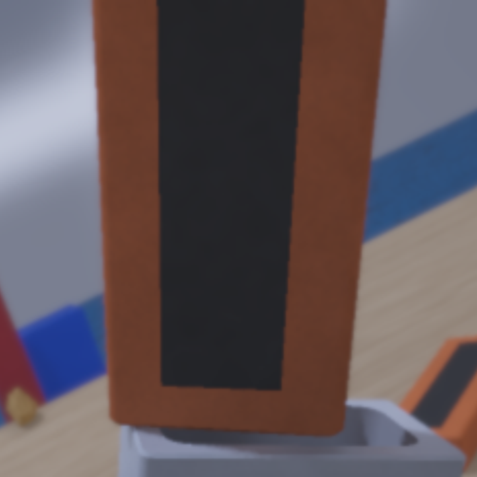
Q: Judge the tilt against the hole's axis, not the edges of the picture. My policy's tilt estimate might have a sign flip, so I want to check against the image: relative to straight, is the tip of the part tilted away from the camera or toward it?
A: The tip is tilted away from the camera.
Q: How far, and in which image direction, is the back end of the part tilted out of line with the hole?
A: 4° to the left
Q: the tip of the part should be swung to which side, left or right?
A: left
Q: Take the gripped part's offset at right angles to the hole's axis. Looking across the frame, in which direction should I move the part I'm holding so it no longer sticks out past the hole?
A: To the right.
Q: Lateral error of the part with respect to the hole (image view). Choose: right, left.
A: Left
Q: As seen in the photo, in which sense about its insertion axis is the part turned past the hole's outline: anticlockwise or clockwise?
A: clockwise
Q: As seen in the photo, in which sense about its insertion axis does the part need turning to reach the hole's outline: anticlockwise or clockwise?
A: anticlockwise
